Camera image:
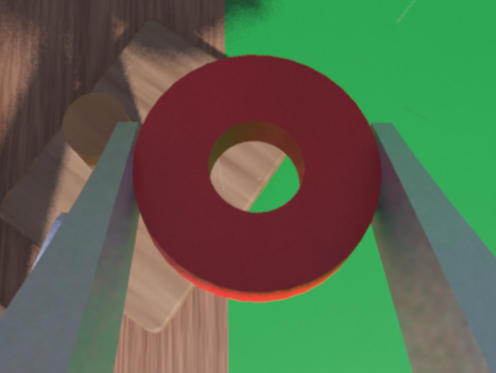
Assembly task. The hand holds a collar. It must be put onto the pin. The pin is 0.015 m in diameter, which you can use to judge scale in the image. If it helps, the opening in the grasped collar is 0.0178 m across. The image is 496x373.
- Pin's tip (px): (95, 123)
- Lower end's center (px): (254, 183)
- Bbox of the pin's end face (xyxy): [62, 92, 127, 156]
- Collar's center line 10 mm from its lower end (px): (256, 167)
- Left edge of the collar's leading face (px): (138, 183)
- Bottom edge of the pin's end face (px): (93, 156)
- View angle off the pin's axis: 20 deg
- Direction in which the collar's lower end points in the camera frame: [0.02, 0.40, 0.92]
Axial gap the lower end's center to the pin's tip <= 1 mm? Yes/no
No
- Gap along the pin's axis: 1.4 cm
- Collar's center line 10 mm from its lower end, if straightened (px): (254, 172)
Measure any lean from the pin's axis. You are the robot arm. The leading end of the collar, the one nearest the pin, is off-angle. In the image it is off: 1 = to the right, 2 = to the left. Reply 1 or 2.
2
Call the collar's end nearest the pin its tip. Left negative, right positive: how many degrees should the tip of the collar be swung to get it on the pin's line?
2°
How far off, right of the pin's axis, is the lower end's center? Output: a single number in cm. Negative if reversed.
3.6
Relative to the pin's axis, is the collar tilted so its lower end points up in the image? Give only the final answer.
No
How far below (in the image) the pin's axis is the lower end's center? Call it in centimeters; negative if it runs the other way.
1.7
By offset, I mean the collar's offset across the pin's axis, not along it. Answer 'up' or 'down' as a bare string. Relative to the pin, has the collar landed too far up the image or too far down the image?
down
